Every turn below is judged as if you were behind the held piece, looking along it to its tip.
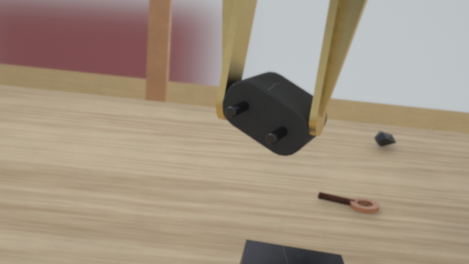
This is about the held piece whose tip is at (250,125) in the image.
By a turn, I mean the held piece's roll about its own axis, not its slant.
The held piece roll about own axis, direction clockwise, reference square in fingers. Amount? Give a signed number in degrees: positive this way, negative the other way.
-24
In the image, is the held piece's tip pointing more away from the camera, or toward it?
toward
